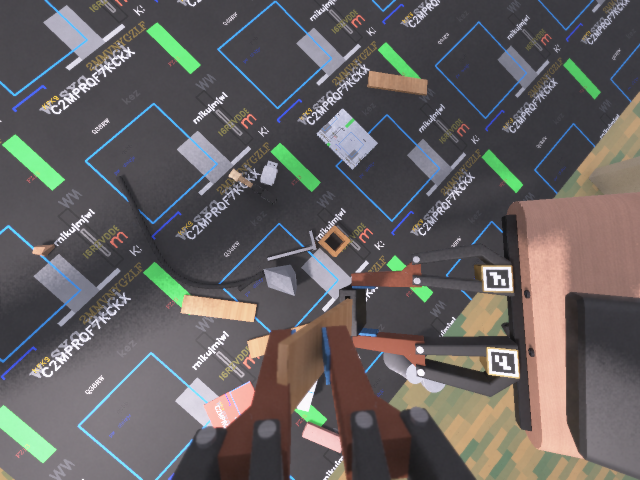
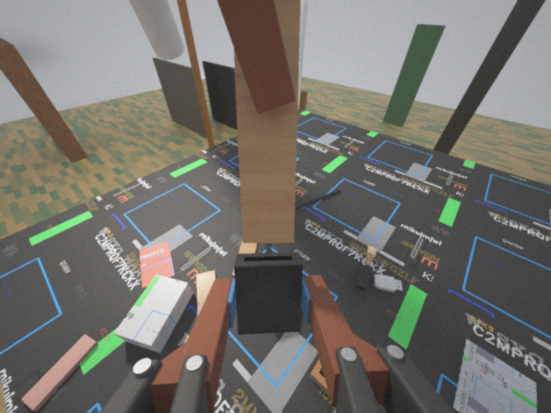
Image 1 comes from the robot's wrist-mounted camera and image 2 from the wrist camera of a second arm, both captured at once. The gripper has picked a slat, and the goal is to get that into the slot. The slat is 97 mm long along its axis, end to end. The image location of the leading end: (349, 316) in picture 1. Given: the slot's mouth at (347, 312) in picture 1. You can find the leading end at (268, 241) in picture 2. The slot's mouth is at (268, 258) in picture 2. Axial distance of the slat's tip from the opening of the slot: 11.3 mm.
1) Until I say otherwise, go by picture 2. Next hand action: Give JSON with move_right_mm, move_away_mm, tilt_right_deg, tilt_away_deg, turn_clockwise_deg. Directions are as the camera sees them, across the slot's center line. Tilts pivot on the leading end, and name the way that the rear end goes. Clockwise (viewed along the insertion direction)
{"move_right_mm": -0.1, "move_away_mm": 3.7, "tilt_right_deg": 0, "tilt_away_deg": 0, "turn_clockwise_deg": -3}
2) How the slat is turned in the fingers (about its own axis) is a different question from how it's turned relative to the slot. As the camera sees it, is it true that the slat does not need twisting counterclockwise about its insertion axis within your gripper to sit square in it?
No
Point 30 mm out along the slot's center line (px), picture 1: (336, 322)
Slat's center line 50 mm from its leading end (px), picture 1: (326, 338)
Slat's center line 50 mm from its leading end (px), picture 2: (267, 131)
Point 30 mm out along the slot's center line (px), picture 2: (267, 202)
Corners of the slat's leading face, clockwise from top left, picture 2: (243, 239), (293, 239), (293, 243), (242, 243)
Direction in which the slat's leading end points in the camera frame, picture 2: [0.00, 0.96, 0.28]
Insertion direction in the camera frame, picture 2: [0.00, 0.96, 0.28]
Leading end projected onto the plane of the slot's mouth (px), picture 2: (268, 262)
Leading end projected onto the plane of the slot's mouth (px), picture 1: (352, 313)
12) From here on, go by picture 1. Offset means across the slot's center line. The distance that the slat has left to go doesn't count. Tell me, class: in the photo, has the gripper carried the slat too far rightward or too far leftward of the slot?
It has carried it too far rightward.
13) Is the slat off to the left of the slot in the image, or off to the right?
It's off to the right.
